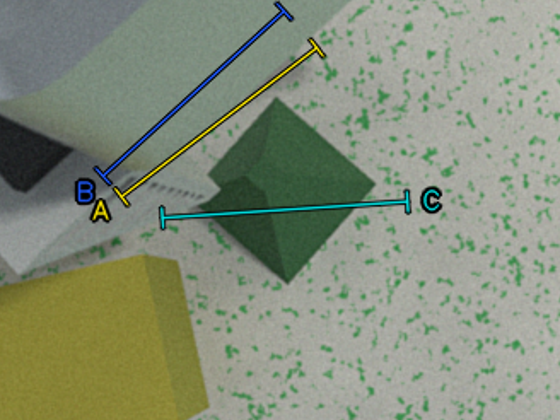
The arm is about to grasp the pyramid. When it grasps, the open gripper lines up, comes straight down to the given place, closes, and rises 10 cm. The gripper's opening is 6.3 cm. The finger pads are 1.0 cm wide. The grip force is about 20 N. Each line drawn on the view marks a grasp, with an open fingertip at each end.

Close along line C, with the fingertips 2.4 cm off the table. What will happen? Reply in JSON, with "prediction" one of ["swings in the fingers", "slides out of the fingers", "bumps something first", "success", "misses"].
{"prediction": "slides out of the fingers"}
